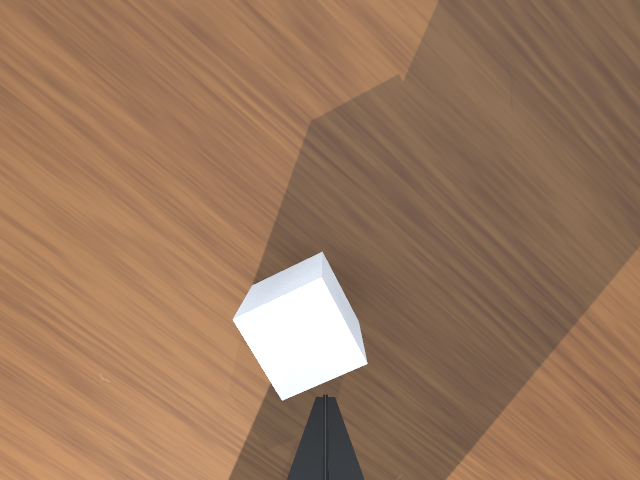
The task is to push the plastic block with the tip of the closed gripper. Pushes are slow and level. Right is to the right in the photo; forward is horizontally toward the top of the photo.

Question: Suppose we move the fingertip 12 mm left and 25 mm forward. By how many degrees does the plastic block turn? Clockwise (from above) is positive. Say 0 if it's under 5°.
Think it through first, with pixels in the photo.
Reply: The push goes from (325, 407) to (292, 346).
In the photo, it goes mostly up.
The center of mass is at (303, 320).
The push's line passes left of the center of mass.
Pushing up, left of the center of mass, turns it clockwise.
Answer: 28

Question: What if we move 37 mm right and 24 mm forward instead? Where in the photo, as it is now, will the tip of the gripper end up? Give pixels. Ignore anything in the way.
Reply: (429, 350)

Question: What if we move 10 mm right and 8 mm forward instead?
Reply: (353, 389)

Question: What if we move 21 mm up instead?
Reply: (325, 455)

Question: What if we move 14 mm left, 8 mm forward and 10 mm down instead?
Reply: (289, 371)
